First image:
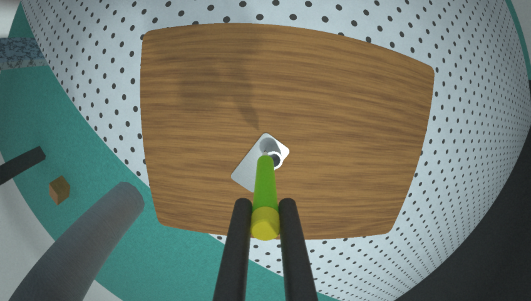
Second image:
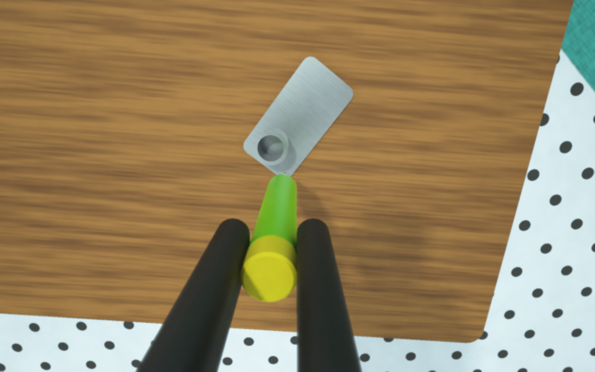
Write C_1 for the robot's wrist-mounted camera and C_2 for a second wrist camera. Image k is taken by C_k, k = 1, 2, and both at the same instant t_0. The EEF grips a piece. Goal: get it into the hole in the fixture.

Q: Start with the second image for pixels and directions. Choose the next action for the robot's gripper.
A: Shift the piece 10.2 mm left and 16.6 mm toward the top of the picture. Then guide it straight in.
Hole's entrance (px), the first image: [273, 160]
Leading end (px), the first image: [265, 151]
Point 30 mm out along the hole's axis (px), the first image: [274, 170]
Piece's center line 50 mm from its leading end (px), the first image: [265, 167]
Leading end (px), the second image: [284, 173]
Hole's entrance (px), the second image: [270, 148]
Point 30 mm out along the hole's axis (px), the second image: [267, 155]
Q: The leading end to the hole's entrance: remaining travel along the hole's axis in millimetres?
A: Can't tell exactly at this size: about 0 to 18 mm. A closer look would settle it.
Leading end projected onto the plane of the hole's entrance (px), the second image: [284, 170]
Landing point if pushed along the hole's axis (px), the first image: [265, 148]
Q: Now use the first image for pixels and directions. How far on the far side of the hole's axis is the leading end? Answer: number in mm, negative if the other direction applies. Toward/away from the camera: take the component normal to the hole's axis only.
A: -17.2
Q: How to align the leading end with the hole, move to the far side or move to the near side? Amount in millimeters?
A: Far side, 17.2 mm
